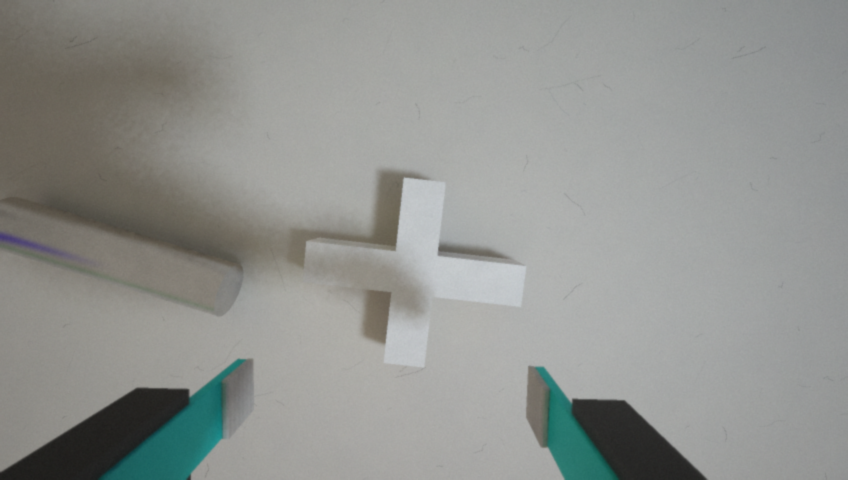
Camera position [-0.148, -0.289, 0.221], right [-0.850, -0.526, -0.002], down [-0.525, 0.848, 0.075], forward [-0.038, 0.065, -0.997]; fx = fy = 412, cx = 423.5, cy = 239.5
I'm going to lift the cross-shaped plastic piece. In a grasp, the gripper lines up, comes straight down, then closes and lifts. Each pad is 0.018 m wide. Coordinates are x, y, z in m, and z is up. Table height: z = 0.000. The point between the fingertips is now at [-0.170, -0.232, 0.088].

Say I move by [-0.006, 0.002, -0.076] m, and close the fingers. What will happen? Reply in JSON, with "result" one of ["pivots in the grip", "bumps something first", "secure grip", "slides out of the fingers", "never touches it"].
{"result": "secure grip"}

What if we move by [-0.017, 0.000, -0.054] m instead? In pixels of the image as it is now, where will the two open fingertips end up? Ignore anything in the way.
[333, 354] and [529, 359]

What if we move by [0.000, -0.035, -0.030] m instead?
[329, 280] and [555, 285]

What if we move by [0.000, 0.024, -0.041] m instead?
[265, 389] and [474, 394]

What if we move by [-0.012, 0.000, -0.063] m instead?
[328, 341] and [515, 346]

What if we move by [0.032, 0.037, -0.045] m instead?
[192, 372] and [396, 377]

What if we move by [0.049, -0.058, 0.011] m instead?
[190, 151] and [501, 159]

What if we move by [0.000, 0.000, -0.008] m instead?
[263, 374] and [520, 380]
